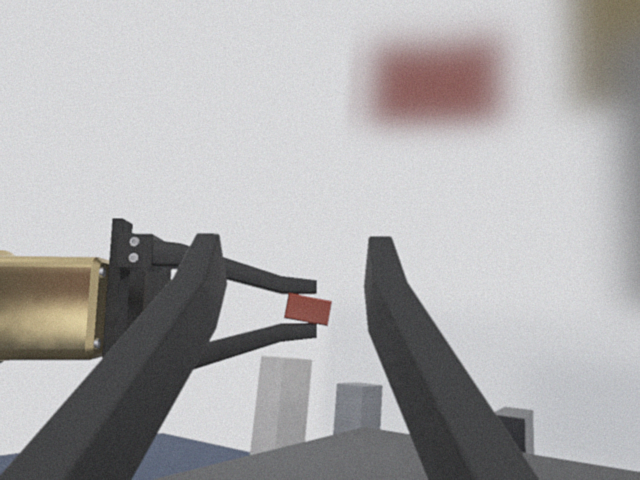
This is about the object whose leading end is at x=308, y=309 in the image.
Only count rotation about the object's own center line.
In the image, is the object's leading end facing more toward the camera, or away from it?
Toward
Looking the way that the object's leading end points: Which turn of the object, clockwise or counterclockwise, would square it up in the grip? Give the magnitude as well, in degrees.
Clockwise, 10 degrees
